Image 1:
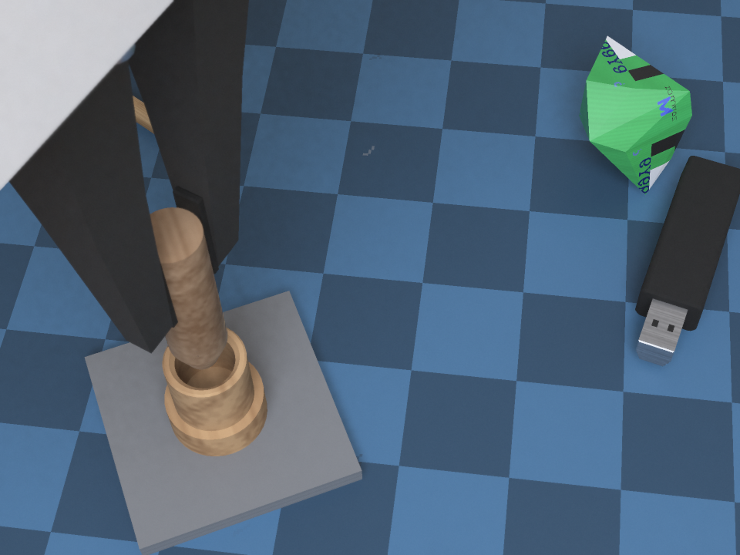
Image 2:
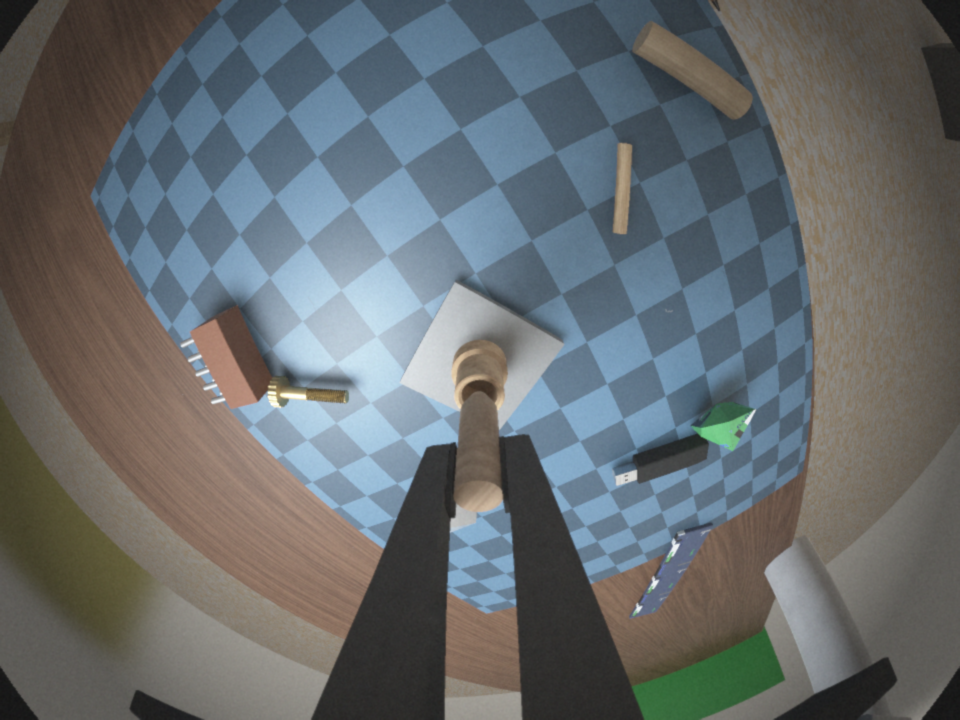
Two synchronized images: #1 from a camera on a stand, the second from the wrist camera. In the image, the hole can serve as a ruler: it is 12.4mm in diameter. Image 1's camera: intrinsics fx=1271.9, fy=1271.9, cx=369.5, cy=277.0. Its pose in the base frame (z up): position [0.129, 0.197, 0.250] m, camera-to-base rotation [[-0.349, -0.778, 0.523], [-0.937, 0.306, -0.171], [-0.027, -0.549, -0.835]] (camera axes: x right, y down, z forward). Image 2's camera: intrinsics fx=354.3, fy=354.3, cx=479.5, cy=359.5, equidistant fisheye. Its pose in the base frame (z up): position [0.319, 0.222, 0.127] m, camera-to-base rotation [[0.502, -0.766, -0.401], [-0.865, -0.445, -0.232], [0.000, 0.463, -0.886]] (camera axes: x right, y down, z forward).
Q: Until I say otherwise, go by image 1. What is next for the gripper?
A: It's lined up and straight, so push it straight in.
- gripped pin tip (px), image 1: (202, 355)
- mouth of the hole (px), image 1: (204, 358)
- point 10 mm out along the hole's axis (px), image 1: (197, 333)
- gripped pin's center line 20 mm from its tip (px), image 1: (188, 302)
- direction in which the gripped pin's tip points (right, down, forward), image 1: [0.03, 0.55, 0.84]
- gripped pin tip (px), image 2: (479, 399)
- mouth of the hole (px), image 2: (479, 396)
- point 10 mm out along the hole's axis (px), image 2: (479, 414)
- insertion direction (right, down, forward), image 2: [0.00, -0.46, 0.89]
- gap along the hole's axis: 1 mm
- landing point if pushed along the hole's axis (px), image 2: (479, 396)
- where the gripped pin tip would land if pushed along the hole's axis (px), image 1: (203, 359)
